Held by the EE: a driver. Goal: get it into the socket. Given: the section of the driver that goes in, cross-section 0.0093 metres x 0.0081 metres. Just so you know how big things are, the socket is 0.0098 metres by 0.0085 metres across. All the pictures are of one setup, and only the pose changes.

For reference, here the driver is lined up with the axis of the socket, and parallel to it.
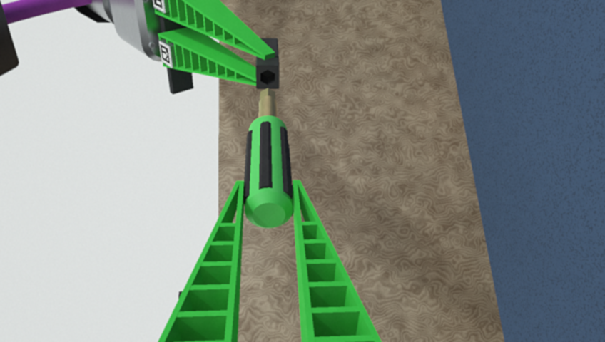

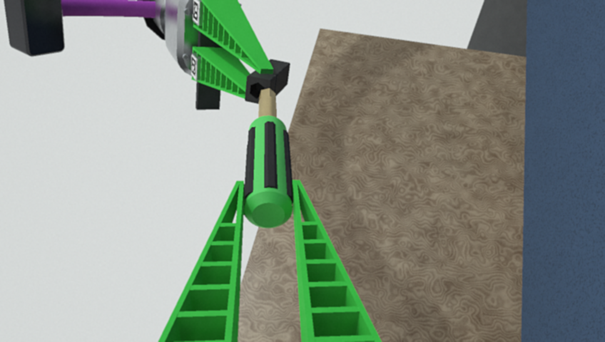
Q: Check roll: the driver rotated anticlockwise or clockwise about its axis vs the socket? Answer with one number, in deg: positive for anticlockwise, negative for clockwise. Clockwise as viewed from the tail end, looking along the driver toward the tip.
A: -9
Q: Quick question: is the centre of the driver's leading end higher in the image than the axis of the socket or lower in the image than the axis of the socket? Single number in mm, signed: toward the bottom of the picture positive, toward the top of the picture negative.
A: 0.8
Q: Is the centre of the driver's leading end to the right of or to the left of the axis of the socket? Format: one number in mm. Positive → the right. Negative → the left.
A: 7.3
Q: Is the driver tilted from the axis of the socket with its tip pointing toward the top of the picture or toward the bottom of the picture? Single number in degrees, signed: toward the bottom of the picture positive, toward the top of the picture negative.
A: -10

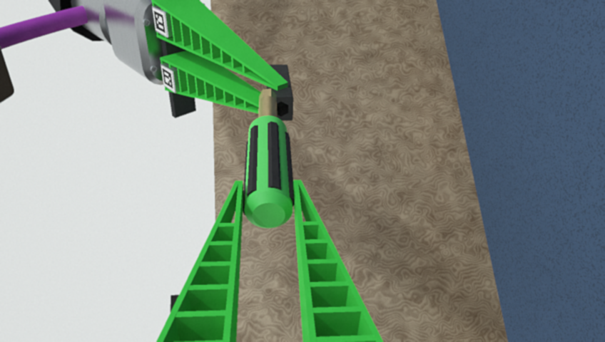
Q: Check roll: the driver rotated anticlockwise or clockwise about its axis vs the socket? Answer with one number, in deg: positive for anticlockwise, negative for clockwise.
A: -23
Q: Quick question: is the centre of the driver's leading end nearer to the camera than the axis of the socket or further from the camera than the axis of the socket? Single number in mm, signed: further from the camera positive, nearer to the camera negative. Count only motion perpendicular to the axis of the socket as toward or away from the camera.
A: -10.3
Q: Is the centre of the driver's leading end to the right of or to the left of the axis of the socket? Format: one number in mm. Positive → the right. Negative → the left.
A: -6.5
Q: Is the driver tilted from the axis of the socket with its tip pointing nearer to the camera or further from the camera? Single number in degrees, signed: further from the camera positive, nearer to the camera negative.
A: 1

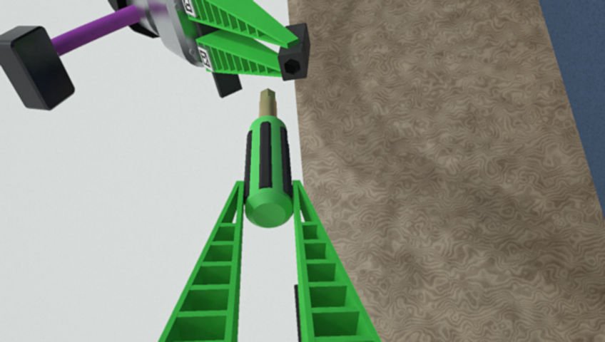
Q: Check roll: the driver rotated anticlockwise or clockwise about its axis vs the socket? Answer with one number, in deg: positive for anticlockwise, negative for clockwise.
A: -13
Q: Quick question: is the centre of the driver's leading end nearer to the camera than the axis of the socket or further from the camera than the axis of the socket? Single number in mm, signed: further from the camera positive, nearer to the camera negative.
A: 16.4
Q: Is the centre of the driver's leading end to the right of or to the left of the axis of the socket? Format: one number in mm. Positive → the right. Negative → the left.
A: -9.7
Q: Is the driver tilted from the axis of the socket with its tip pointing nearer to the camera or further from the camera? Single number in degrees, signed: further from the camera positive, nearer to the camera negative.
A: 3

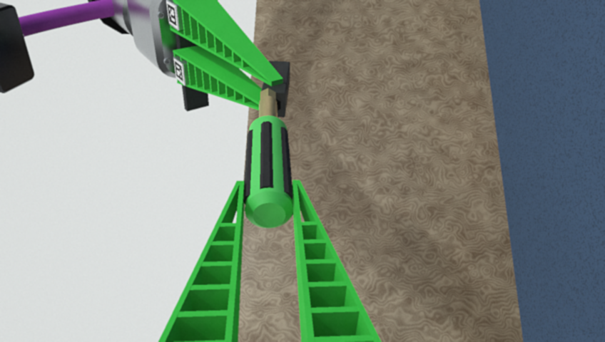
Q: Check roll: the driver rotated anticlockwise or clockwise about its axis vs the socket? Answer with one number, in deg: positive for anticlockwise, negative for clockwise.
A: -2
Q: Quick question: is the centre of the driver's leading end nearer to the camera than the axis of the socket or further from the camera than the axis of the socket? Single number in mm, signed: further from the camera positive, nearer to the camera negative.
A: -5.5
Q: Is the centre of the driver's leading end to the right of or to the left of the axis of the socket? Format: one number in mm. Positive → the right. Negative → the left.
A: -3.7

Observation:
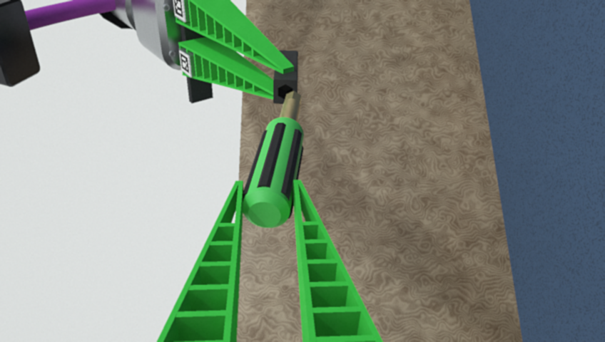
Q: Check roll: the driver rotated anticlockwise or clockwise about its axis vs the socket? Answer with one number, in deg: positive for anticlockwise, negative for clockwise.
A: 0
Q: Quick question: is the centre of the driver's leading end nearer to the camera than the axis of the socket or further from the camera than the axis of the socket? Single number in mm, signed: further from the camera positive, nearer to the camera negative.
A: -1.8
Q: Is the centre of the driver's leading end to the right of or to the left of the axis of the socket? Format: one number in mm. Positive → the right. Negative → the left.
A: 4.9
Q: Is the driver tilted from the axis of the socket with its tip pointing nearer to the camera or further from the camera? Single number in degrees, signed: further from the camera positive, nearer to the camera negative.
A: 0

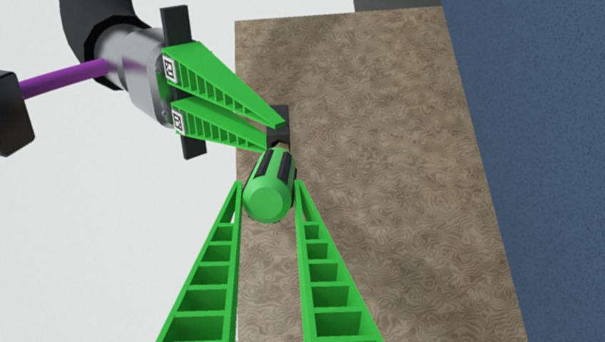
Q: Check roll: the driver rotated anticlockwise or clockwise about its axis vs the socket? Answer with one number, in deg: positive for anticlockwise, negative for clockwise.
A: 12
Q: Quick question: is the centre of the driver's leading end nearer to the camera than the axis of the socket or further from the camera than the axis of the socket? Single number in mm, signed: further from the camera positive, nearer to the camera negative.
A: 0.9
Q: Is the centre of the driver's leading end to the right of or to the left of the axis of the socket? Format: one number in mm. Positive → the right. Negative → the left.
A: 1.9
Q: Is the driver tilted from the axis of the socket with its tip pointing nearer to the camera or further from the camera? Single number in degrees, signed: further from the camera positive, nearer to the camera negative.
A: 16

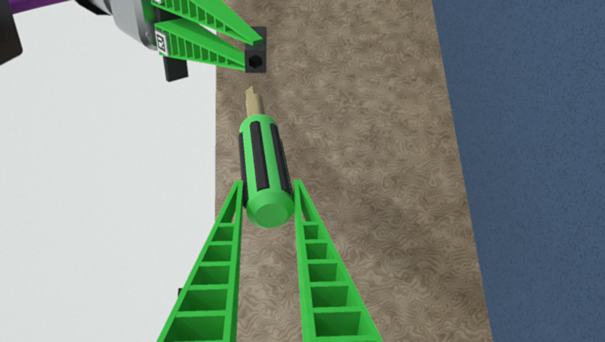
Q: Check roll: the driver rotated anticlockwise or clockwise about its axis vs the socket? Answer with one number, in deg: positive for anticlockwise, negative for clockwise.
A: 8
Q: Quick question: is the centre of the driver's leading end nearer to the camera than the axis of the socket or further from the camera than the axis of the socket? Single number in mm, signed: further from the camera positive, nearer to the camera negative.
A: -2.1
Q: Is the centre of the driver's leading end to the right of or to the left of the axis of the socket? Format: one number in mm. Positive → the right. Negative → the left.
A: -0.3
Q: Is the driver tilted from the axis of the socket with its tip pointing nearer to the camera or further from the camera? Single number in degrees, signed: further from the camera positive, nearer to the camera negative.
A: -1
